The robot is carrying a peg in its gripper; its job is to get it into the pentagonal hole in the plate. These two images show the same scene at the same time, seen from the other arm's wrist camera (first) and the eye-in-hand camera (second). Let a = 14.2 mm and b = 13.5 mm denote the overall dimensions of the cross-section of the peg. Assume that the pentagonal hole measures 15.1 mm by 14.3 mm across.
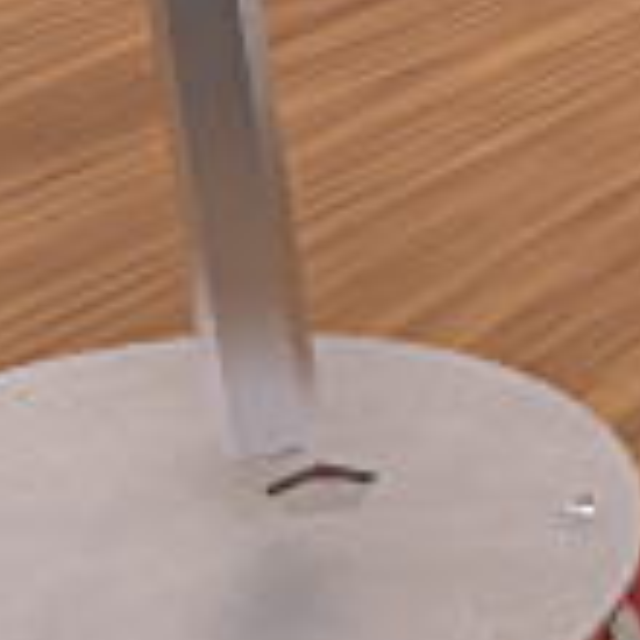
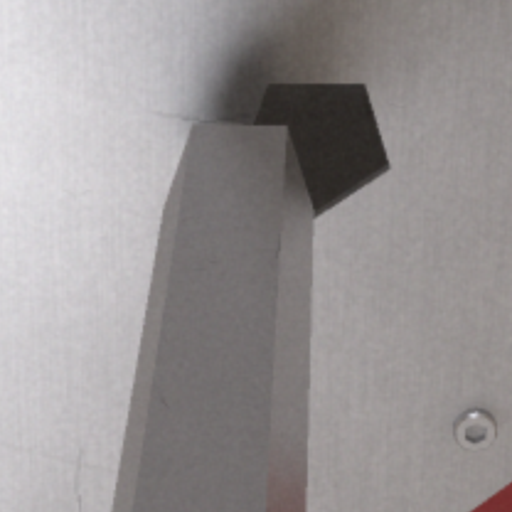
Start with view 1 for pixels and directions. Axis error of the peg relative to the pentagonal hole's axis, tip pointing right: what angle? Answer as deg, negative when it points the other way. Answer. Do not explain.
4

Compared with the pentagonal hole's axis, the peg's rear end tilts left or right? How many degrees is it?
left, 4 degrees

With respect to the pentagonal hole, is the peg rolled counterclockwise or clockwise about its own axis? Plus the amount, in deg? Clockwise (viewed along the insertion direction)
0 degrees

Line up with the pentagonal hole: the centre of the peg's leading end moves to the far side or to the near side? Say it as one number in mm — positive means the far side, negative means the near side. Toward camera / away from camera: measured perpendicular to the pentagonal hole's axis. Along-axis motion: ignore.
4

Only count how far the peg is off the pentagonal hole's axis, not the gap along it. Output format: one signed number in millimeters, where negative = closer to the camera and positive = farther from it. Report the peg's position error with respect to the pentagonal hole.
-4
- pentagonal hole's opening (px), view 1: [322, 489]
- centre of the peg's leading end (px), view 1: [270, 440]
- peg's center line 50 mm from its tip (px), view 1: [213, 66]
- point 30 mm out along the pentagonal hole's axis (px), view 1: [305, 270]
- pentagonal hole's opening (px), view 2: [314, 145]
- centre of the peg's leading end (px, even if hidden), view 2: [239, 182]
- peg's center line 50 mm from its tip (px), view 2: [215, 418]
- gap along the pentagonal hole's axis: 10 mm
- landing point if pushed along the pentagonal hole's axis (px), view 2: [237, 143]
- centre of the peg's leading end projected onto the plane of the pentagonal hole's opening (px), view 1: [275, 511]

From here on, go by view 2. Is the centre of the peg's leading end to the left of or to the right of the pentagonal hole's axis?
left
